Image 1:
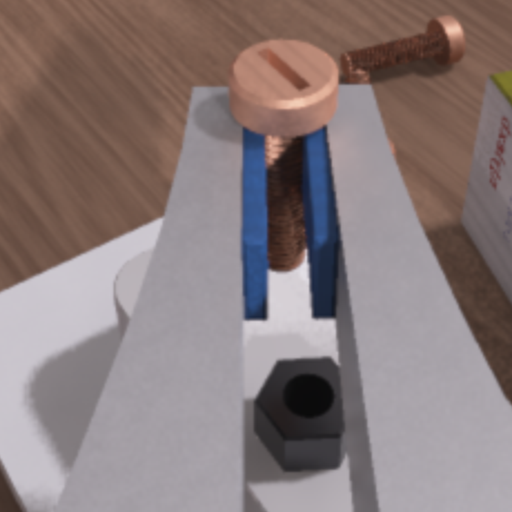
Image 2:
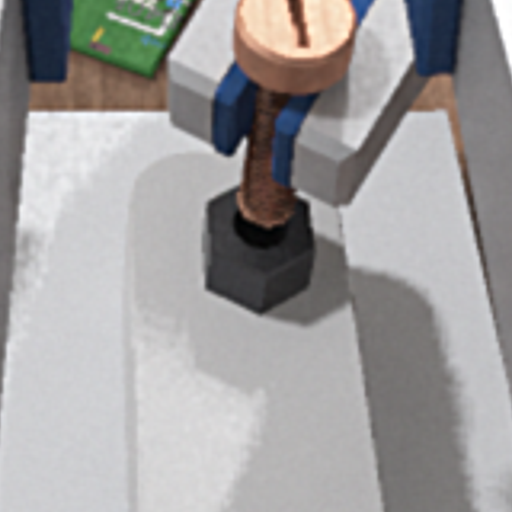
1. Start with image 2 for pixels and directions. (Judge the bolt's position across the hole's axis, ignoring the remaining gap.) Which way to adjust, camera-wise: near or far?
Far.

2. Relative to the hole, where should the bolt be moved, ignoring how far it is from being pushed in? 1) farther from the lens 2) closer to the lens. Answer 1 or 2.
1

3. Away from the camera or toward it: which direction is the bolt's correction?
Away from the camera.
